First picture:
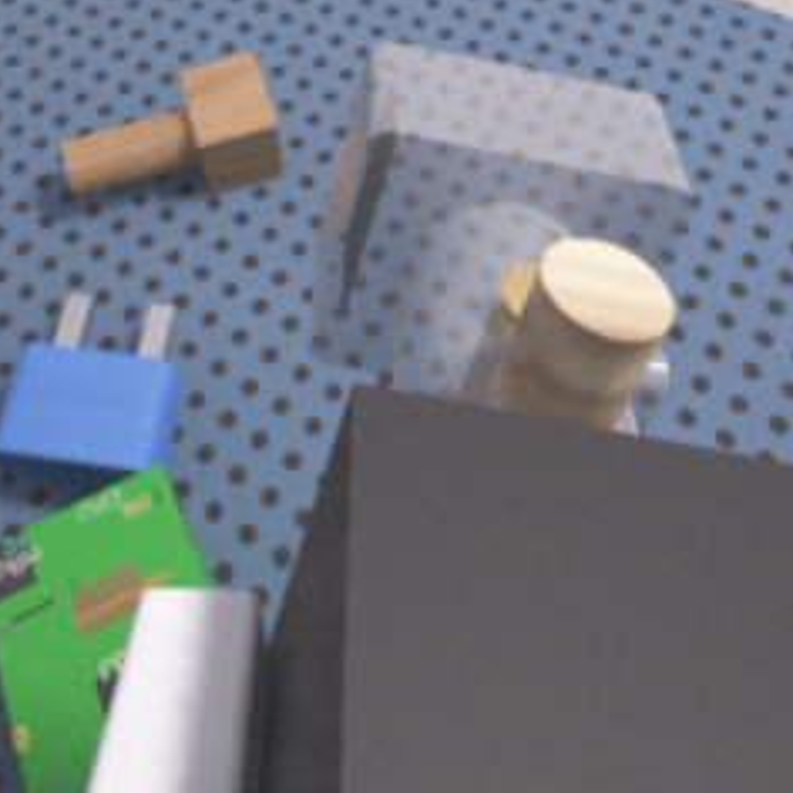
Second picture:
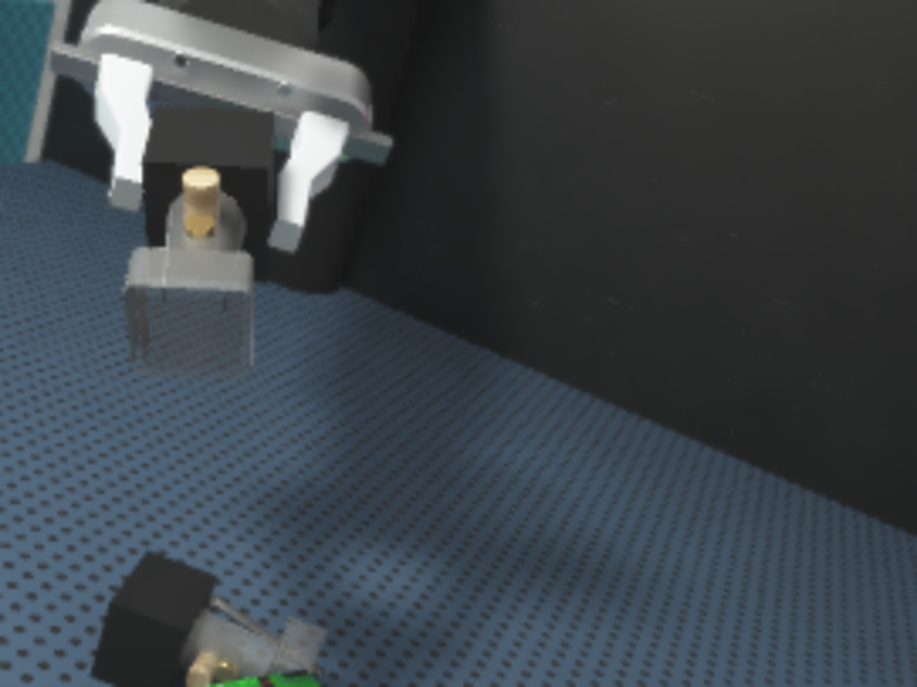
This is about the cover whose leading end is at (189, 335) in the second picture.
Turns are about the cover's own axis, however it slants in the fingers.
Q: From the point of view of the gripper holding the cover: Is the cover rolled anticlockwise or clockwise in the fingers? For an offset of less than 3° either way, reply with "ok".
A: clockwise
